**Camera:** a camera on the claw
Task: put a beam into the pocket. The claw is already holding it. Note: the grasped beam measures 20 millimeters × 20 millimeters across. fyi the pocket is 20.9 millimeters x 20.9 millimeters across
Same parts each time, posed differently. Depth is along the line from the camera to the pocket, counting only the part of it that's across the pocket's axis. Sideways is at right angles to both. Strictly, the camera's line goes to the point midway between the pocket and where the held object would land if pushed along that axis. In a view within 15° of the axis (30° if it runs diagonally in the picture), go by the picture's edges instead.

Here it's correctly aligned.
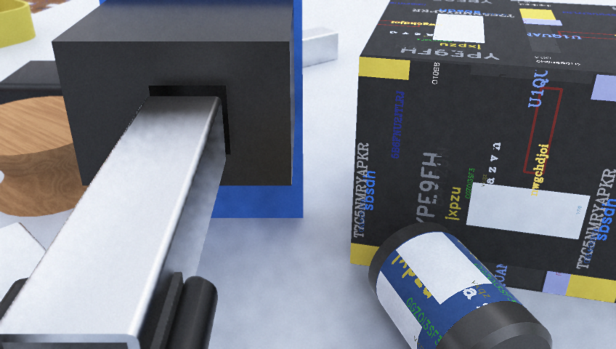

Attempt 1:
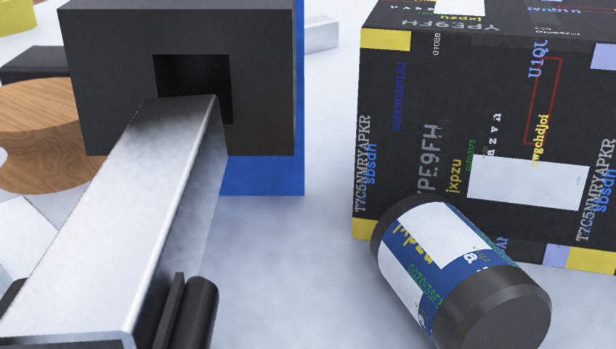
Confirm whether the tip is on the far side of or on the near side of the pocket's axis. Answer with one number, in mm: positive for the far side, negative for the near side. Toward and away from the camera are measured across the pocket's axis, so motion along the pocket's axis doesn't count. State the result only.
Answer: +6
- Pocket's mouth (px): (194, 90)
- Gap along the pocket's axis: 12 mm

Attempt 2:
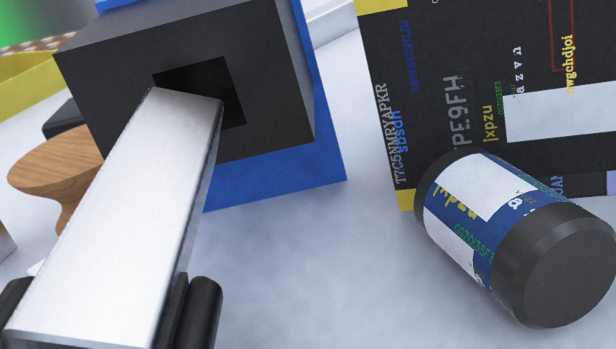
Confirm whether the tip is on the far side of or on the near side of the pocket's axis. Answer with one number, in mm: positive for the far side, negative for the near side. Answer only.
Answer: +5
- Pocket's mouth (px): (200, 99)
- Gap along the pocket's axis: 10 mm

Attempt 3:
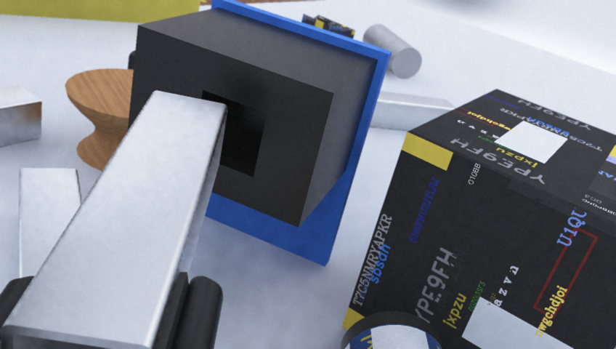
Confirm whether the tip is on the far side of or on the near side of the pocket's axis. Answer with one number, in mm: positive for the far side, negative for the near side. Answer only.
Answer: 0
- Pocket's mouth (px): (228, 134)
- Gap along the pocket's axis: 16 mm
